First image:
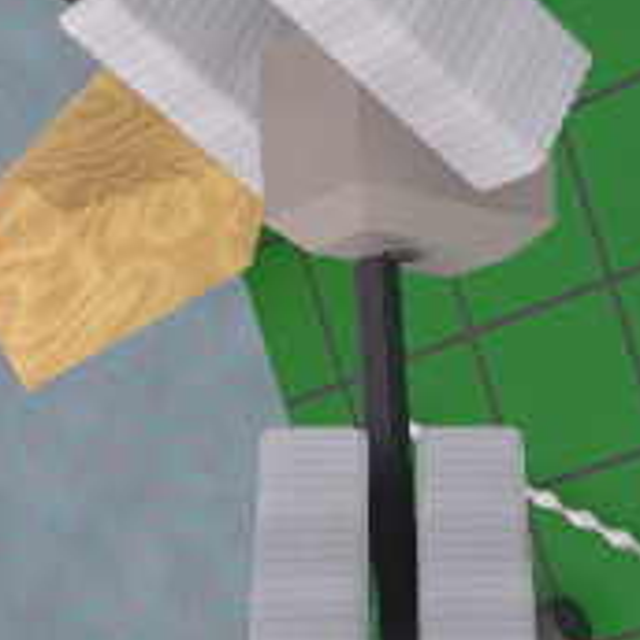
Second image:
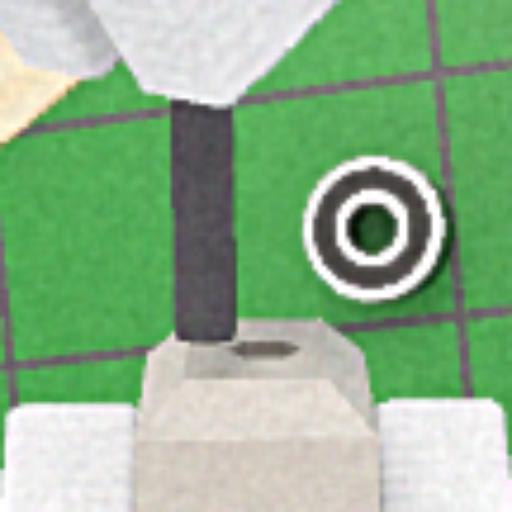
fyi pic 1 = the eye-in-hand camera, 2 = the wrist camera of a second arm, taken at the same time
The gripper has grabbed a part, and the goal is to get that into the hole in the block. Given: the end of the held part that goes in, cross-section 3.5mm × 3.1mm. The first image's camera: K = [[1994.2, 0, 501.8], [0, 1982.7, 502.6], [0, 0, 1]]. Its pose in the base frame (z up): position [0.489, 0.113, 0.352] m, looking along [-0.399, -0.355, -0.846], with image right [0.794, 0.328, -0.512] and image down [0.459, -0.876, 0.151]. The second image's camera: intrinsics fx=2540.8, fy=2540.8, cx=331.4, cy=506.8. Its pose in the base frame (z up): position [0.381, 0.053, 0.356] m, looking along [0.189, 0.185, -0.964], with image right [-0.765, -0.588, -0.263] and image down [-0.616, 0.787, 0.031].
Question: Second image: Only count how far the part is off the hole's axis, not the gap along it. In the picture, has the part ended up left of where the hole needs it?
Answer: Yes
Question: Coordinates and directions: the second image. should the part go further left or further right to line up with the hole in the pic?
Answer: further right
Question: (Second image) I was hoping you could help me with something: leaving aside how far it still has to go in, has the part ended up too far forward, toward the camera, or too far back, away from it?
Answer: forward
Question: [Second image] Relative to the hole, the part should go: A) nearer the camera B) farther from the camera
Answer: B
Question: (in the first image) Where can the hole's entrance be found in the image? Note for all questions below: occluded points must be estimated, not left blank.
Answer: (404, 255)
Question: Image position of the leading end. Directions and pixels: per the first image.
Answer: (375, 260)
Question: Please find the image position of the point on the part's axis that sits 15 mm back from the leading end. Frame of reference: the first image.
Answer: (388, 465)
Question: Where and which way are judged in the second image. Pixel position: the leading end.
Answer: (206, 338)
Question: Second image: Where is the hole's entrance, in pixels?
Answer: (264, 349)
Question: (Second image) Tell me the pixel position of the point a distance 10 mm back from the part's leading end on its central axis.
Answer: (202, 141)
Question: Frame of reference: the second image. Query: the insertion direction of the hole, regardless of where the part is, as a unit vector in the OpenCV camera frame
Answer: [0.00, 0.96, 0.30]
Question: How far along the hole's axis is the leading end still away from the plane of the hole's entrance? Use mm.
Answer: 1.8 mm
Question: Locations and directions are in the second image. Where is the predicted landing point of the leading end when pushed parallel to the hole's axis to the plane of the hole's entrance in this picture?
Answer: (206, 372)
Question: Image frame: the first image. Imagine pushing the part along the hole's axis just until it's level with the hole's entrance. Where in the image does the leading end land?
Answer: (375, 236)
